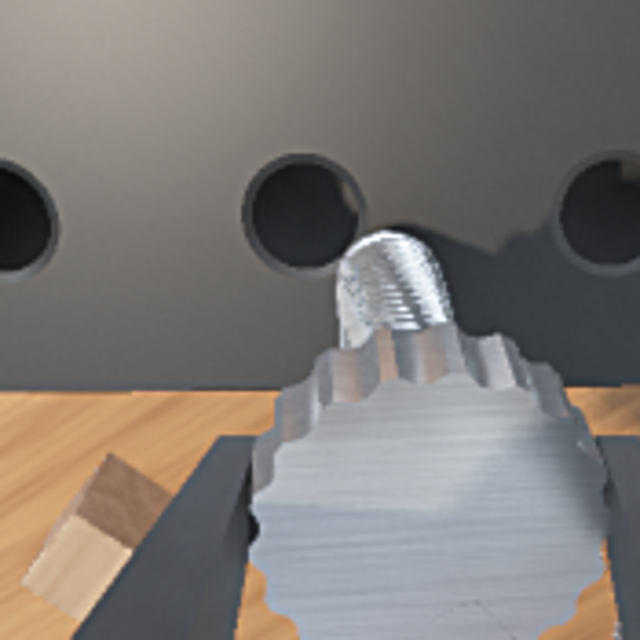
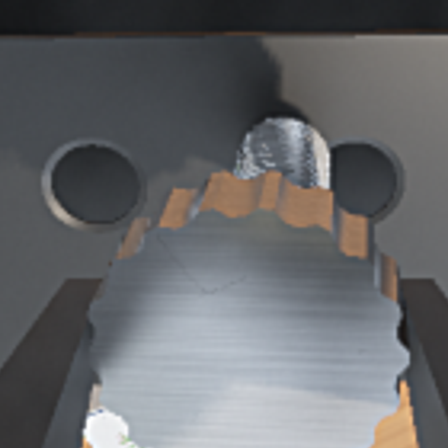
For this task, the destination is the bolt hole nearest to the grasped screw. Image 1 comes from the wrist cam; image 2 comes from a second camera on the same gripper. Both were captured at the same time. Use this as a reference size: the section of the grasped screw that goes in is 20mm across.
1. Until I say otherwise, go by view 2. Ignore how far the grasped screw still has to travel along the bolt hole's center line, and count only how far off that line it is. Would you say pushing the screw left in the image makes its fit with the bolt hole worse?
Yes

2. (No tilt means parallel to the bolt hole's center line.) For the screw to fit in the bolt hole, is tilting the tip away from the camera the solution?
No

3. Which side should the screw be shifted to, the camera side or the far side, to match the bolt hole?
The far side, 12 mm.

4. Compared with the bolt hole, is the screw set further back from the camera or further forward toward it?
Further forward

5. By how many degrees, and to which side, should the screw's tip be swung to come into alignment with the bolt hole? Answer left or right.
4 degrees, left

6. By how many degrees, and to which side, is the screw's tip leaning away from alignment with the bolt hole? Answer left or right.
4 degrees, right

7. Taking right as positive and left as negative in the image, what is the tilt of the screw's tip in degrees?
4°
